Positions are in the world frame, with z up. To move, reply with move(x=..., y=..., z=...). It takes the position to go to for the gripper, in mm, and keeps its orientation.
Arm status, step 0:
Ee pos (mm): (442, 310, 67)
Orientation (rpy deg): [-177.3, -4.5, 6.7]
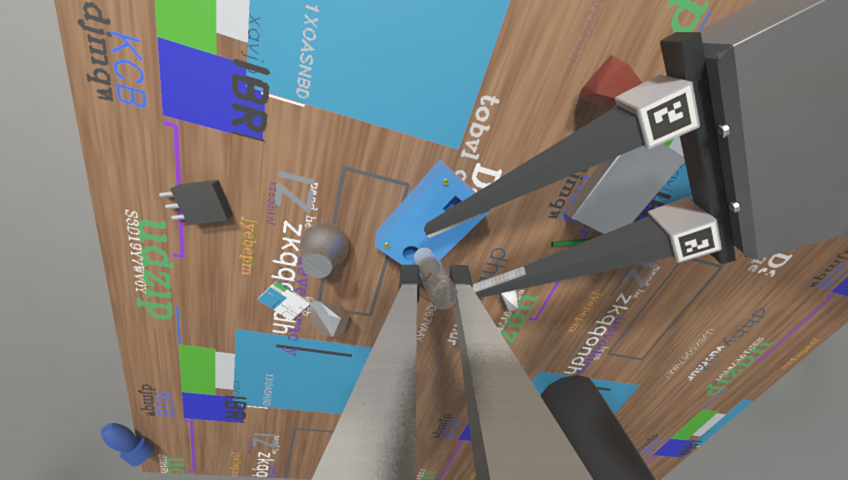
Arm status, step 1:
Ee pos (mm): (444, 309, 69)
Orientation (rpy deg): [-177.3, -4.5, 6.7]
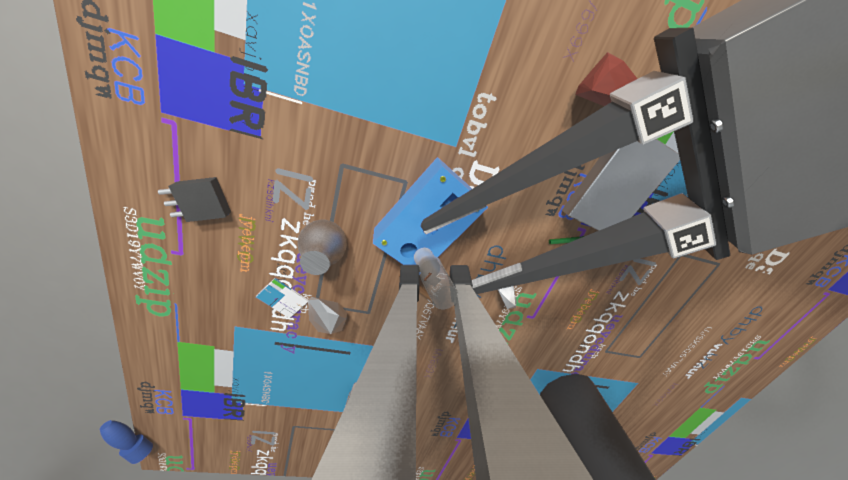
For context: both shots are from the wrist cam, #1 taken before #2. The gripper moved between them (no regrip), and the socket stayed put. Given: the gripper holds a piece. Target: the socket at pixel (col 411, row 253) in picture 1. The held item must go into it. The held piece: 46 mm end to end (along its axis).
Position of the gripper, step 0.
(442, 310, 67)

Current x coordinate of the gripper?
444

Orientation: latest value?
[-177.3, -4.5, 6.7]
